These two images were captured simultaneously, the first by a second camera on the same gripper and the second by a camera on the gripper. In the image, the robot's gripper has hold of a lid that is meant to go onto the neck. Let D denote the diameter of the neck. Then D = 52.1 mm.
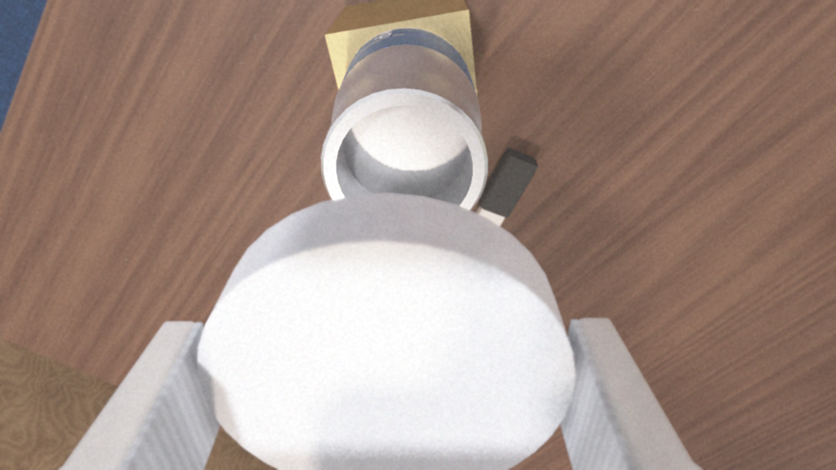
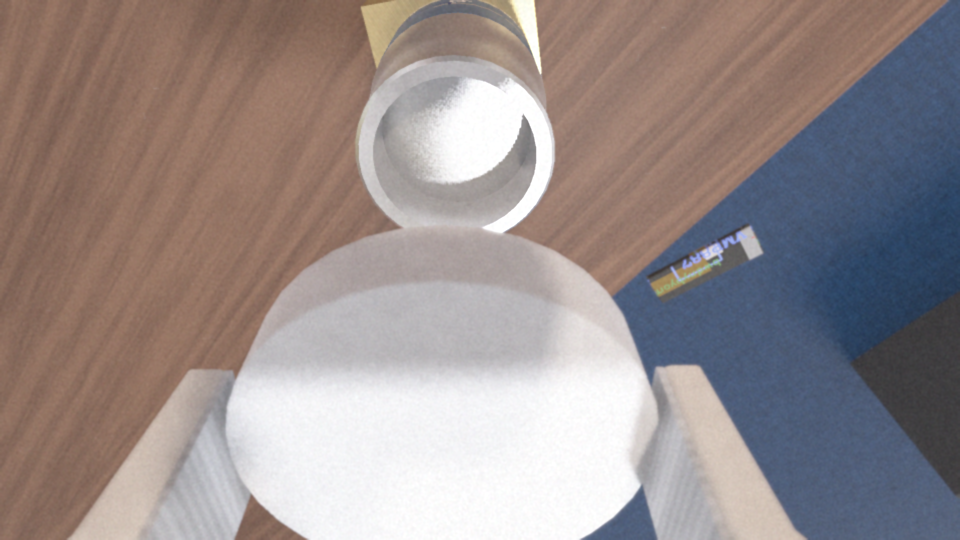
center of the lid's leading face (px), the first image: [391, 335]
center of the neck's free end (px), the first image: [404, 172]
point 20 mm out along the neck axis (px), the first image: [402, 204]
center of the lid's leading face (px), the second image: [447, 387]
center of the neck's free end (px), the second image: [455, 160]
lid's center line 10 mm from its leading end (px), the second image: [446, 439]
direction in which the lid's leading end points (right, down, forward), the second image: [-0.02, -0.55, 0.83]
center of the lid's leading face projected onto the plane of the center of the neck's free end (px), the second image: [457, 180]
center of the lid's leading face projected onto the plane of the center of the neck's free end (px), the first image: [402, 155]

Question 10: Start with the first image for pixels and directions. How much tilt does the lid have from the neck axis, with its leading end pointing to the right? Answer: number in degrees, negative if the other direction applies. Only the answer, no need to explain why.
+1

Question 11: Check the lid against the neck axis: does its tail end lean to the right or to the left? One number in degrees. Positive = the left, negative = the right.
+1

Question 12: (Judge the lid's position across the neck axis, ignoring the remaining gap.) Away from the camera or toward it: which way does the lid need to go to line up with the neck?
away
